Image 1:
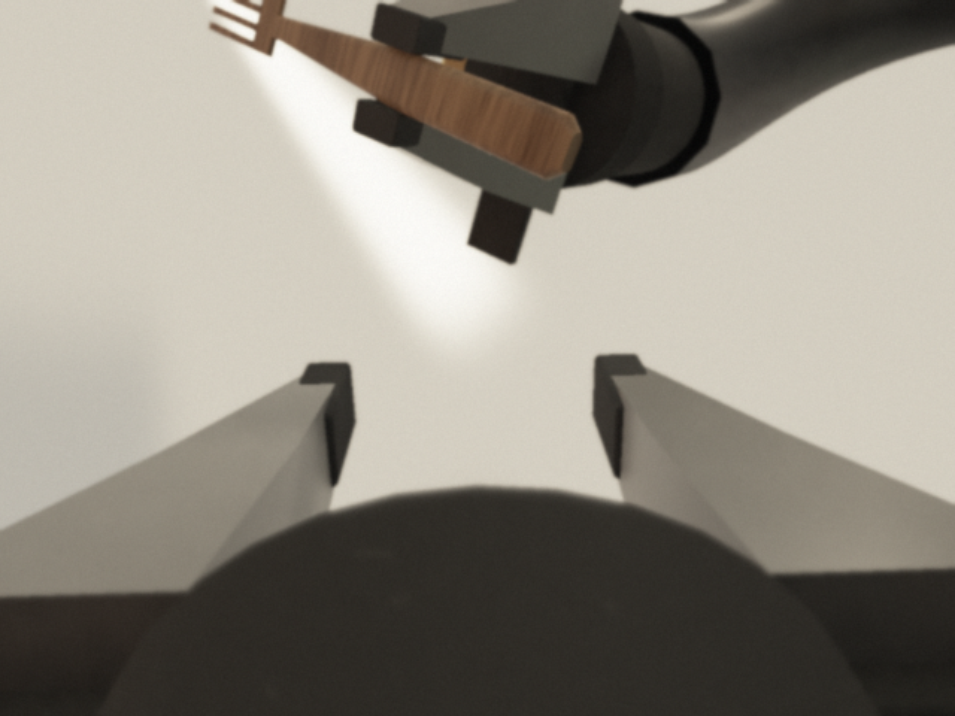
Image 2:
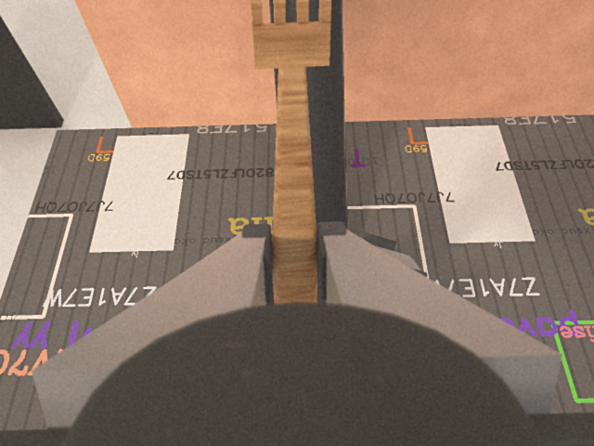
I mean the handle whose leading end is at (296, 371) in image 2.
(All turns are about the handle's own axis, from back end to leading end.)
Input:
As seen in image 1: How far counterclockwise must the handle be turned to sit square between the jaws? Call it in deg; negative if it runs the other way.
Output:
+6

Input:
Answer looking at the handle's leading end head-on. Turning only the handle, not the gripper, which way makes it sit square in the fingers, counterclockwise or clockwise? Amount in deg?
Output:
6° counterclockwise
